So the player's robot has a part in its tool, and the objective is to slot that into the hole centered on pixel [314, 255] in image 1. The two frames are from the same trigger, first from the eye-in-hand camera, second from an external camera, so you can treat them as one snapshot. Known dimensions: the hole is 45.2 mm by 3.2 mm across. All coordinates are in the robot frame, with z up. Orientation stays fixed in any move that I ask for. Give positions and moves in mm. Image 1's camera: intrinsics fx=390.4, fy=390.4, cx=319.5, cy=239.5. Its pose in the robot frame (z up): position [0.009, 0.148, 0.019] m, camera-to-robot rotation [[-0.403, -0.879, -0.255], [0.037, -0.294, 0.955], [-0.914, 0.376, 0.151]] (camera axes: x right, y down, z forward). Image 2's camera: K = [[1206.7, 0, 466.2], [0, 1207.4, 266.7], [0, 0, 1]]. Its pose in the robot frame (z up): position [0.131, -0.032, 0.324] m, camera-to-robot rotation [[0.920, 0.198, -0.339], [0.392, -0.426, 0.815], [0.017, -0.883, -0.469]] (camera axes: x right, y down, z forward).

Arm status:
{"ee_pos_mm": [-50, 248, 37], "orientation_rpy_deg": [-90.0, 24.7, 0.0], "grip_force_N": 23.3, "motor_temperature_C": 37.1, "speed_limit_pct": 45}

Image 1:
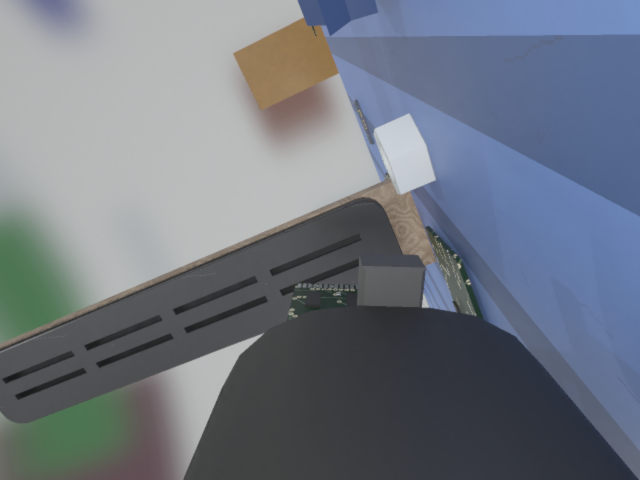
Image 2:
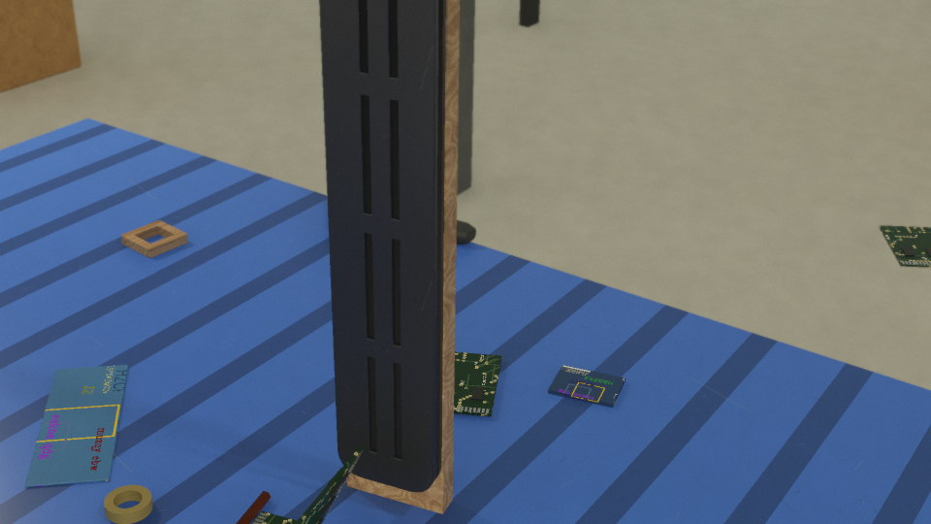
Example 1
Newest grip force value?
23.3 N
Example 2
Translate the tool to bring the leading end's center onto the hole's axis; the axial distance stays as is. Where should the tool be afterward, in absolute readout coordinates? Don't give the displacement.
[-42, 248, 51]
